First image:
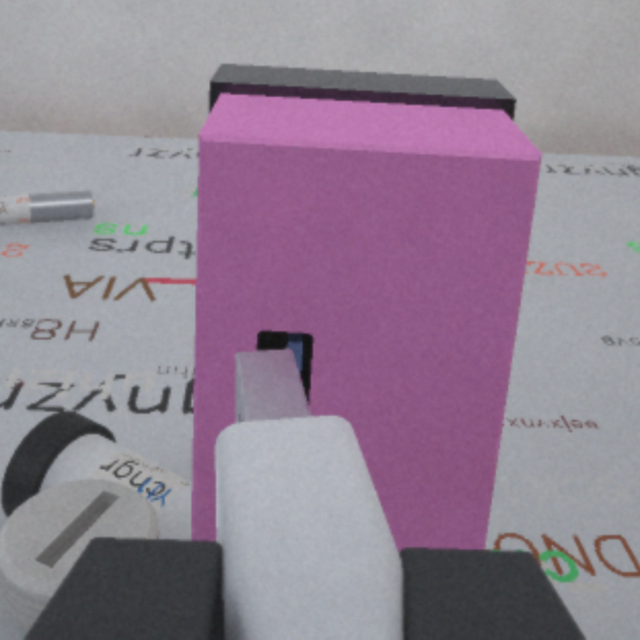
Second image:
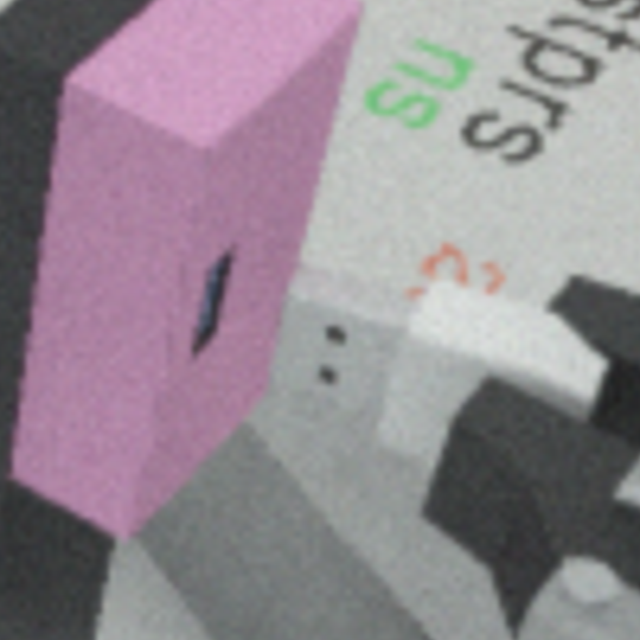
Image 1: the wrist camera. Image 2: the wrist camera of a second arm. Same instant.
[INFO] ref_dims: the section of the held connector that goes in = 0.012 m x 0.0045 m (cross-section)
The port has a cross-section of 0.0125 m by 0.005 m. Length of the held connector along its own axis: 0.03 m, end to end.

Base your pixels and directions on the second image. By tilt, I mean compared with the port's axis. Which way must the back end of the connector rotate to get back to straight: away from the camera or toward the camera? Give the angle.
Toward the camera, 6°

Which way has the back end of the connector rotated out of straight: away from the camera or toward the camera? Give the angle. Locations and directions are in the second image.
Away from the camera, 6°

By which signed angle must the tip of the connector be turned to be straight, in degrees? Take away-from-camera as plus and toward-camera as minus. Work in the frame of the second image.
+6°

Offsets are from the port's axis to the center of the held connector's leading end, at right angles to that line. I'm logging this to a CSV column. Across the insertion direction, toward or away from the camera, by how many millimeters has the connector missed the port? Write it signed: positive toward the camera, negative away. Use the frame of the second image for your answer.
3.1

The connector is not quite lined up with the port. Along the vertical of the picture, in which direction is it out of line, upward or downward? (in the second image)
Upward

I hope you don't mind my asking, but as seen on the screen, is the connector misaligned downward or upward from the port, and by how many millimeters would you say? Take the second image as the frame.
Upward, 1.5 mm

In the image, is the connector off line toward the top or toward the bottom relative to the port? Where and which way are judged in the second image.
Toward the top

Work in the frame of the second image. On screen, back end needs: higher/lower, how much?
Lower, 9°

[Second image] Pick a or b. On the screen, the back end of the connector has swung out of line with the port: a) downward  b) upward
b

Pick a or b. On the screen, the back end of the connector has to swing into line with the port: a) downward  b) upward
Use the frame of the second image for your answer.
a
